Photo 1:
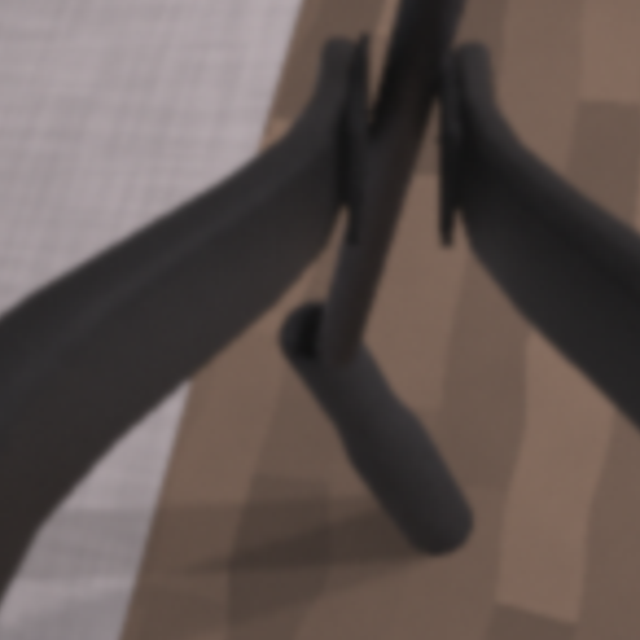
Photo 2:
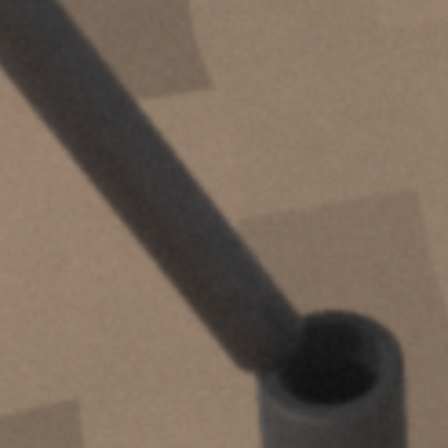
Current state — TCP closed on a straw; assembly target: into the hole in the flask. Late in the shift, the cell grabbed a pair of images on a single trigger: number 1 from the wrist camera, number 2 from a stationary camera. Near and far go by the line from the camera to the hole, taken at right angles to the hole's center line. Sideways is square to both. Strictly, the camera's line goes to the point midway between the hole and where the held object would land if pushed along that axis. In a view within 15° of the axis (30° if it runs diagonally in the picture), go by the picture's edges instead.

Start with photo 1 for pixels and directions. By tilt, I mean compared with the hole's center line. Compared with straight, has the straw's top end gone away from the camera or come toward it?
Toward
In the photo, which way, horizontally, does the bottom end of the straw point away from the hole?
Left
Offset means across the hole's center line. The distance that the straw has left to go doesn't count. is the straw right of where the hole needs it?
yes
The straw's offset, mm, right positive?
1.7 mm
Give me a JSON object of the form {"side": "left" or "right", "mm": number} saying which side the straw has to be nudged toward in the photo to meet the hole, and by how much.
{"side": "left", "mm": 1.7}
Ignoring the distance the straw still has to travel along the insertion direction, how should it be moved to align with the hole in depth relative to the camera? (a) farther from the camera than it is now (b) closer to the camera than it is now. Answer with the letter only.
a
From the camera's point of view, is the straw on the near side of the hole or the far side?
The near side.
